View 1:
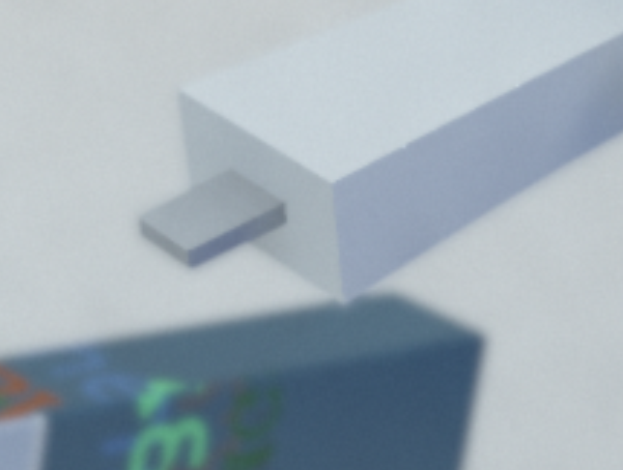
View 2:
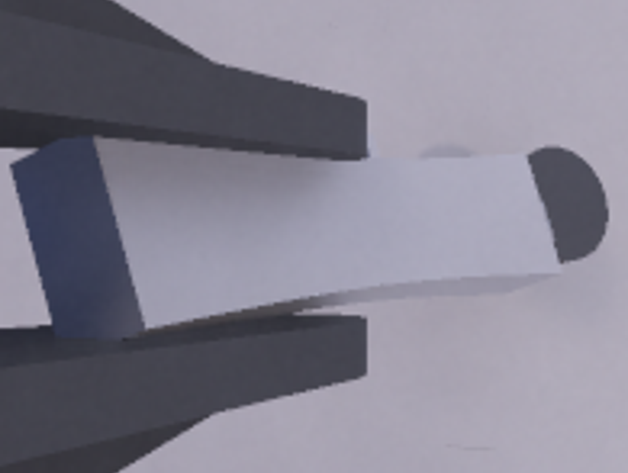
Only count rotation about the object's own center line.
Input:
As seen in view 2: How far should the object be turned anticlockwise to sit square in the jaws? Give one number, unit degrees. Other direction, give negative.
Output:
-18

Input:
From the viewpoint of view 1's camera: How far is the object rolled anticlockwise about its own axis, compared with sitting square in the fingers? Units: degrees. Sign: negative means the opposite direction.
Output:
-18

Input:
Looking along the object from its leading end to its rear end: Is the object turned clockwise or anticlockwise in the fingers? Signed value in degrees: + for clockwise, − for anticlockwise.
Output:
+18

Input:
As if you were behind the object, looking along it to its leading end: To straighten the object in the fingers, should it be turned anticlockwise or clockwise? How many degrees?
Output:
clockwise, 18°
